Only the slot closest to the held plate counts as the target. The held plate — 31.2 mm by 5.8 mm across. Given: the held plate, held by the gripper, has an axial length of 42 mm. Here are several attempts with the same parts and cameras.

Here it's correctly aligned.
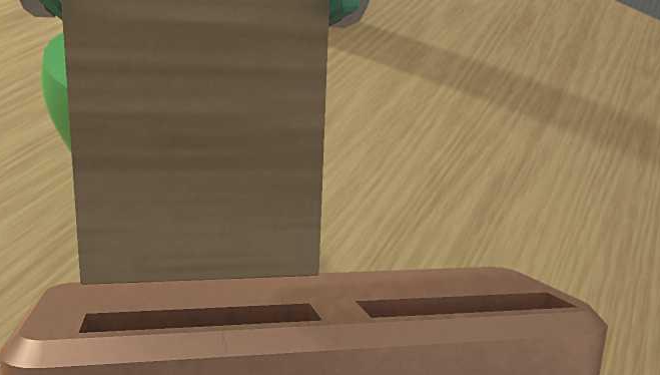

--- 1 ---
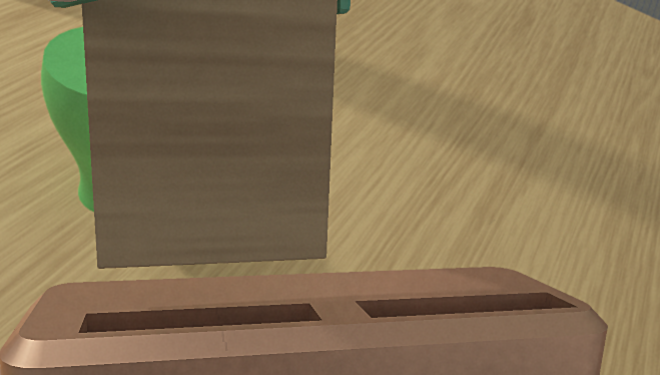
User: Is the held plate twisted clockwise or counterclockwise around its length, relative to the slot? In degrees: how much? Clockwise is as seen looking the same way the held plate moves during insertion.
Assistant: 2 deg counterclockwise
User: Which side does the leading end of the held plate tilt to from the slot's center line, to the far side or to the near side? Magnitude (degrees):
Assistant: 0 deg

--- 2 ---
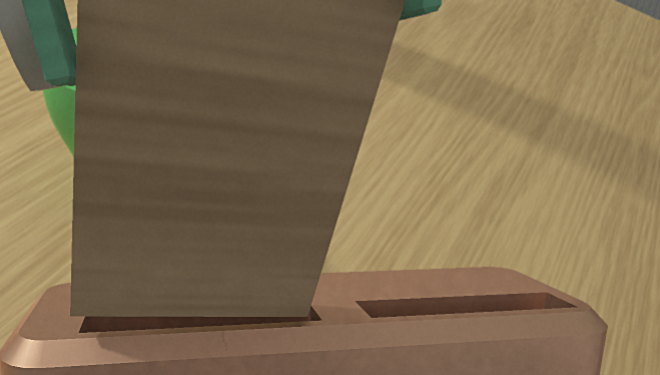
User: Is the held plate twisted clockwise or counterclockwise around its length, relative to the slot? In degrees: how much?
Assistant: 6 deg counterclockwise
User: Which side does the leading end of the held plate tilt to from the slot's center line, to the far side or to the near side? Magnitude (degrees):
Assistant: 19 deg to the far side

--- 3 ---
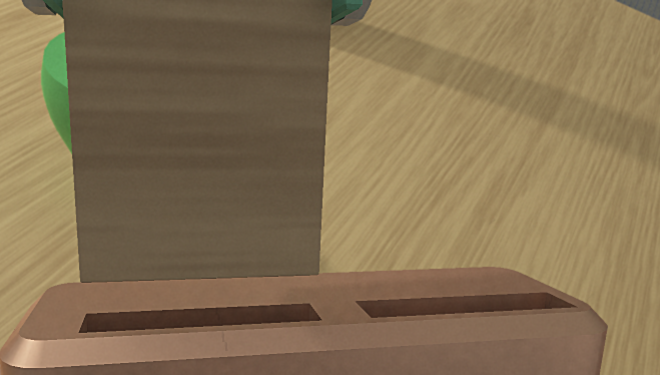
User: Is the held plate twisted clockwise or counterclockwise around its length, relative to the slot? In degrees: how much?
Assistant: 0 deg
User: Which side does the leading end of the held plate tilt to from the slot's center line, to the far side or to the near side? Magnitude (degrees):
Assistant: 1 deg to the far side
